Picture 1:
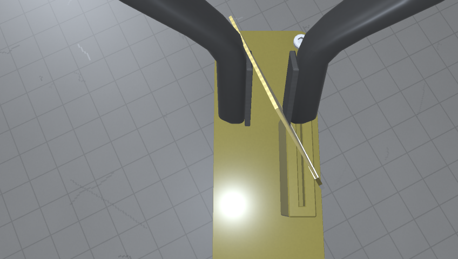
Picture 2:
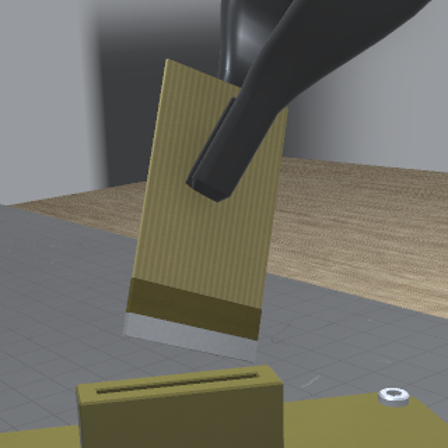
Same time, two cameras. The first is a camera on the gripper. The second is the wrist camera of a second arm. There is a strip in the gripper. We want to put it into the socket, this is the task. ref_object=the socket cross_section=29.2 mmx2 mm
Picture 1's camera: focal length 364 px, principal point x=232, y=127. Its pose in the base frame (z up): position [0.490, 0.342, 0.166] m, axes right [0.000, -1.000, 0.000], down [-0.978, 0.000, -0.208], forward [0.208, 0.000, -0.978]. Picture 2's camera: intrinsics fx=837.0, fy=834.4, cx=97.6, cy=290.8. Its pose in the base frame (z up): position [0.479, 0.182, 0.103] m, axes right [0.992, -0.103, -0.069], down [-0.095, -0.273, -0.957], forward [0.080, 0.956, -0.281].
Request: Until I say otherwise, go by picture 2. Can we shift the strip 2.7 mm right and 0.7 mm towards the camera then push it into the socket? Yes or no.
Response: No. That move goes the wrong way. Swing the strip's tail end 11° left and 25° towards the camera, pivoting on its tip. Turn it 23° clockwise, as seen from its tail end. Shift the strip 2.7 mm left and 0.7 mm towards the camera. Then guide it straight in.
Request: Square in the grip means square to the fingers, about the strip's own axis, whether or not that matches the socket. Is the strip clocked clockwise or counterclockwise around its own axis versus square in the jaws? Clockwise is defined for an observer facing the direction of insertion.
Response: counterclockwise
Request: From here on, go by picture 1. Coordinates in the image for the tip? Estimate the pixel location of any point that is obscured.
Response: x=303, y=150
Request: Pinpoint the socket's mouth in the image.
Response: x=300, y=161
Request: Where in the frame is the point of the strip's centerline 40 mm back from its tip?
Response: x=265, y=82
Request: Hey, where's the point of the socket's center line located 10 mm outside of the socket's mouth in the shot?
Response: x=306, y=157
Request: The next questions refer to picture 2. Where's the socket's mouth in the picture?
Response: x=177, y=382
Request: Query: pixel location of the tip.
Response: x=191, y=349
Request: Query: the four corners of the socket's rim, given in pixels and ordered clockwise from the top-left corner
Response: x=96, y=389, x=255, y=372, x=258, y=376, x=97, y=393
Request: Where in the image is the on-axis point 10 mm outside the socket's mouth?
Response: x=175, y=330
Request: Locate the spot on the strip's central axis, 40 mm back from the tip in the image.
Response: x=222, y=134
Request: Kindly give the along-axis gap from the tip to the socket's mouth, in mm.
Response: 6.0 mm
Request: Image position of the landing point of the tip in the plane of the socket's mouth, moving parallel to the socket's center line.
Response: x=192, y=380
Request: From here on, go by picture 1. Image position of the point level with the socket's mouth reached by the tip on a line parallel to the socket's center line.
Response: x=299, y=153
